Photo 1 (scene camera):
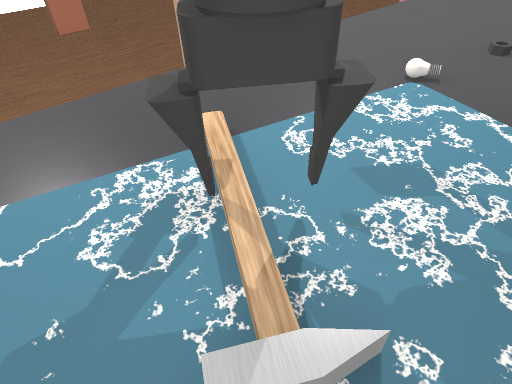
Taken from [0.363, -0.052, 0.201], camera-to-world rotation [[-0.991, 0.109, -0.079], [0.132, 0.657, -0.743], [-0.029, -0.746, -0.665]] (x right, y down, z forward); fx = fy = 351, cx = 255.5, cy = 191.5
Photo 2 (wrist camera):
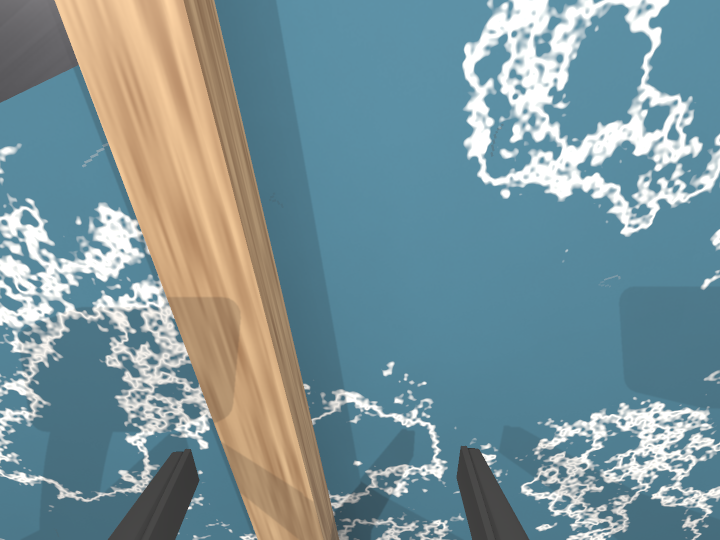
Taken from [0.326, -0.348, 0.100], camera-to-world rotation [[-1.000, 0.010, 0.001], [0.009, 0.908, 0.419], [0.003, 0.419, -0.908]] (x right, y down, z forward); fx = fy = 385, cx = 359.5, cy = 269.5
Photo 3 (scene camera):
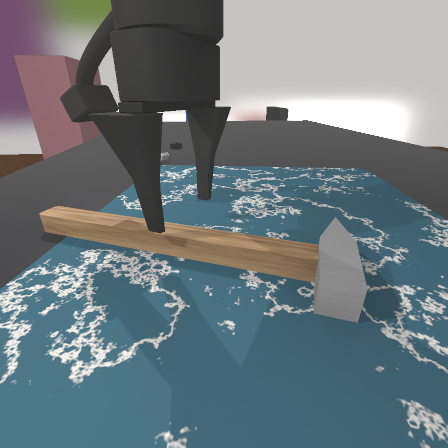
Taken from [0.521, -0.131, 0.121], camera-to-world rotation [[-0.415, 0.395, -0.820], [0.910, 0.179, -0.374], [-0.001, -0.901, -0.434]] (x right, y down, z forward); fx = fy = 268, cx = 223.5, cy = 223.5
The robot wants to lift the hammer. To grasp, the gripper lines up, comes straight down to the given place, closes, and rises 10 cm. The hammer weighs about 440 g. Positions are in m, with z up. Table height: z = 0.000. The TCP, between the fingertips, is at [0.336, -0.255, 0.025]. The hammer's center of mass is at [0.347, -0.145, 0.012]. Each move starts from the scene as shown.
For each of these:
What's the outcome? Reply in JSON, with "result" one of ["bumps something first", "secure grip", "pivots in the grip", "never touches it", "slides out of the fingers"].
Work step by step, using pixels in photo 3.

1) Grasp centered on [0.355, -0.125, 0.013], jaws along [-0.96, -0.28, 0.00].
Open fingertips: [347, 311] and [323, 245]
Their height above the table: 0.013 m
Way in: a finger hits the hammer at [324, 231].
Answer: {"result": "bumps something first"}

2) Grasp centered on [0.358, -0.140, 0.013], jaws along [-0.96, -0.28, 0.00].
Open fingertips: [320, 305] and [304, 242]
Their height above the table: 0.013 m
Way in: clear.
The fingers overlap it by 0.012 m from their tips.
Width at the pads: 0.056 m
Once gripped, the pads press on it about 10° from head-on.
Weight: about 440 g
Center of mass: [305, 260], 0.016 m horizontally from the middle of where it's gripped
The pads can hold that.
Answer: {"result": "secure grip"}

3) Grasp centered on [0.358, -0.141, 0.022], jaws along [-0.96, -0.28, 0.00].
Open fingertips: [319, 292] and [303, 232]
Their height above the table: 0.022 m
Way in: clear.
The fingers overlap it by 0.003 m from their tips.
They meet a corner or a slope.
That's too steep for friction to hold.
Answer: {"result": "slides out of the fingers"}

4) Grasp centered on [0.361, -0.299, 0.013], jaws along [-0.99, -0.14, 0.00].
Open fingertips: [99, 248] and [148, 212]
Their height above the table: 0.013 m
Way in: clear.
The fingers overlap it by 0.006 m from their tips.
Width at the pads: 0.022 m
Once gripped, the pads press on it head-on.
Weight: about 440 g
Center of mass: [305, 260], 0.155 m horizontally from the middle of where it's gripped
That's more twist than the pads can resist.
Answer: {"result": "pivots in the grip"}

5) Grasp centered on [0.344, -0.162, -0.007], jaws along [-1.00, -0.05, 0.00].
Open fingertips: [270, 304] and [288, 251]
Their height above the table: -0.007 m
Way in: a finger hits the table at [282, 243].
Answer: {"result": "bumps something first"}
